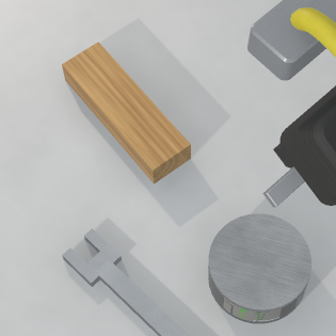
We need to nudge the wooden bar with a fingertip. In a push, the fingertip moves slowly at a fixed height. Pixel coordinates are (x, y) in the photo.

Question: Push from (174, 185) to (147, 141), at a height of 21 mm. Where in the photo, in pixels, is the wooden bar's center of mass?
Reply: (125, 111)

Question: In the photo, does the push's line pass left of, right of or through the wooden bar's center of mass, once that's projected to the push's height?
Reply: Through it

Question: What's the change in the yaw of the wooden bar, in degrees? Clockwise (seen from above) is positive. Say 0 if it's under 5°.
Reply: 0
